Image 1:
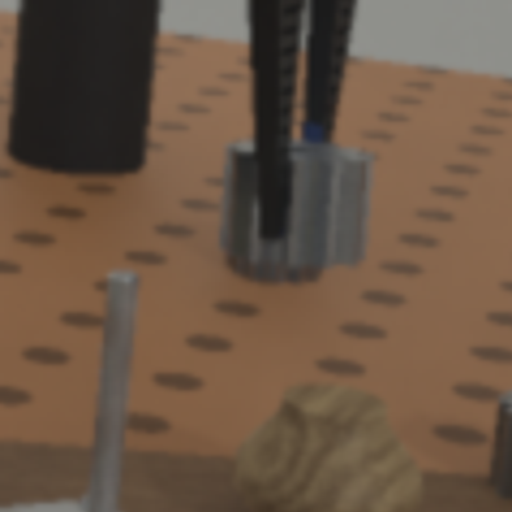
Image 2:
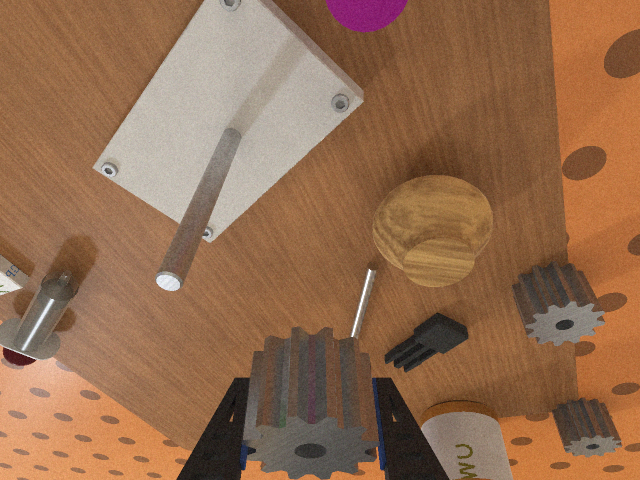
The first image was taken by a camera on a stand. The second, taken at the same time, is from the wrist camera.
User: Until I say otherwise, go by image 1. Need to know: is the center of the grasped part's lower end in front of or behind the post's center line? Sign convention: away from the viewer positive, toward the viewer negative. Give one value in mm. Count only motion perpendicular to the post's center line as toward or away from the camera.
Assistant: 26.0
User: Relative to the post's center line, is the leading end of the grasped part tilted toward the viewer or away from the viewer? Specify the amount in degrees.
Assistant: toward, 5°
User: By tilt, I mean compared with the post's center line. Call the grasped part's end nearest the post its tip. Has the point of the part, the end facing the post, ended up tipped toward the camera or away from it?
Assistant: Toward the camera
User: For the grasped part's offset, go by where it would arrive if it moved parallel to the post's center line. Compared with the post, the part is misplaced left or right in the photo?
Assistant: Right
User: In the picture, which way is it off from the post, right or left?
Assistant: right
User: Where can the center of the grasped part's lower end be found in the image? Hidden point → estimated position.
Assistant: (291, 253)
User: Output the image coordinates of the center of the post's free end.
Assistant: (124, 274)
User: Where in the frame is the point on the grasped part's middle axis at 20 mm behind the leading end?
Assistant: (298, 166)
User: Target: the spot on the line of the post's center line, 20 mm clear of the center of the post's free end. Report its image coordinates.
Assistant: (132, 185)
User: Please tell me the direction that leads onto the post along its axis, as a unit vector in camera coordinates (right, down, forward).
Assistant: [-0.05, 0.98, 0.21]
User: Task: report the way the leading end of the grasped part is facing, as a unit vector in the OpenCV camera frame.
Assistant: [-0.04, 0.99, 0.12]
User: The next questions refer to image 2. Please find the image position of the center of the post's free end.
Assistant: (168, 283)
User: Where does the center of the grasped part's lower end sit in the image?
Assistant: (310, 363)
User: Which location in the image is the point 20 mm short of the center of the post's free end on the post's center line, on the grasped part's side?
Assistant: (136, 356)
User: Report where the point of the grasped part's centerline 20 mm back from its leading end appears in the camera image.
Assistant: (310, 435)
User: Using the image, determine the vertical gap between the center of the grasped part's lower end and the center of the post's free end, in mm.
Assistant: 1.6 mm
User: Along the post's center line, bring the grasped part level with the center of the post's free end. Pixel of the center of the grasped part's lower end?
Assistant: (311, 358)
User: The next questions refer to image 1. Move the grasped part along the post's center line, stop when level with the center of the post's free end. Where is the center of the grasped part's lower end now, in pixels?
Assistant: (291, 260)
